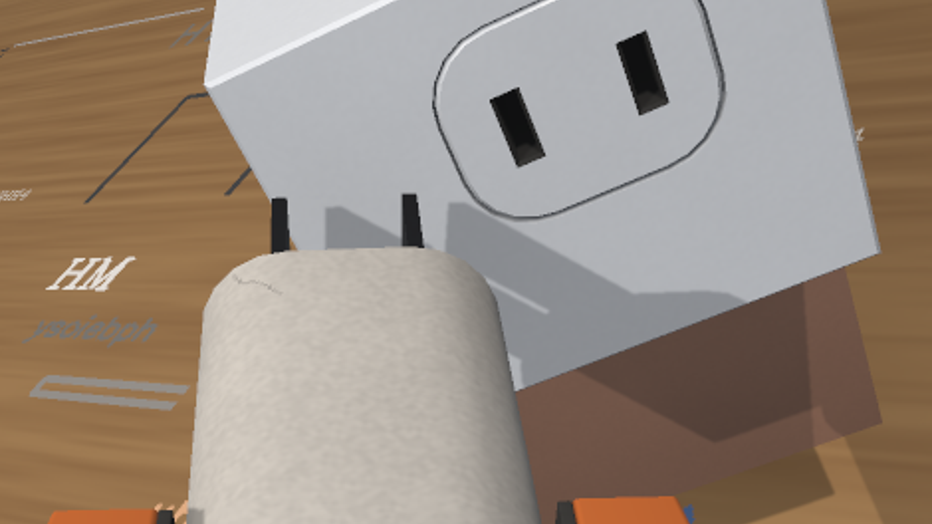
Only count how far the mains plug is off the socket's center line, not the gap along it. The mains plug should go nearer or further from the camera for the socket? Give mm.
Nearer, 6.0 mm.
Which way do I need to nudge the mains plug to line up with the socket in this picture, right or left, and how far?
Right, 24.5 mm
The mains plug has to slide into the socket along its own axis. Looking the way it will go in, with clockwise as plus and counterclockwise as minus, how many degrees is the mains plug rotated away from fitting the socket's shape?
+24°
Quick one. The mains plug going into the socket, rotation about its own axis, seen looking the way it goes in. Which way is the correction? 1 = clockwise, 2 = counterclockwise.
2
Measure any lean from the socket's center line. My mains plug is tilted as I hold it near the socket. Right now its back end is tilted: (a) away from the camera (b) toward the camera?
a
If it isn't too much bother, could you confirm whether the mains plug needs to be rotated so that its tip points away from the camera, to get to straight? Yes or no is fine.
Yes
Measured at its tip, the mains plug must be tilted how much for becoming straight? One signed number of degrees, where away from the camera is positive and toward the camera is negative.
+2°
